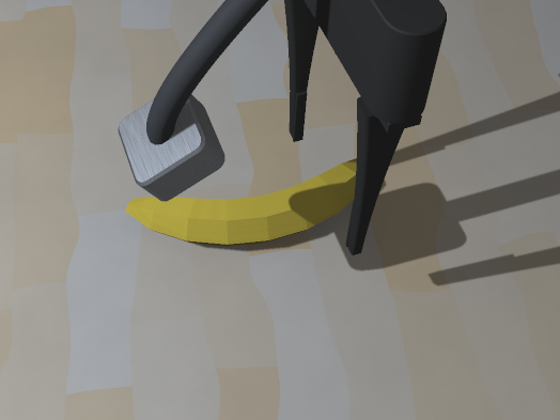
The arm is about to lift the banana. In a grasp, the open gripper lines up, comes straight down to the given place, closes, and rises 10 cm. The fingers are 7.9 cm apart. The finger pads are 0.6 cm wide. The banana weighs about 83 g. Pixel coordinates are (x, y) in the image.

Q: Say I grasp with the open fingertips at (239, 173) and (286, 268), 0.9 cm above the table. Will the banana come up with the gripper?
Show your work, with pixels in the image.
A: Way in: clear.
The fingers overlap it by 1.9 cm from their tips.
Width at the pads: 3.3 cm
Once gripped, the pads press on it about 5° from head-on.
Weight: about 83 g
Center of mass: (259, 209), 0.8 cm horizontally from the middle of where it's gripped
The pads can hold that.
Answer: Yes
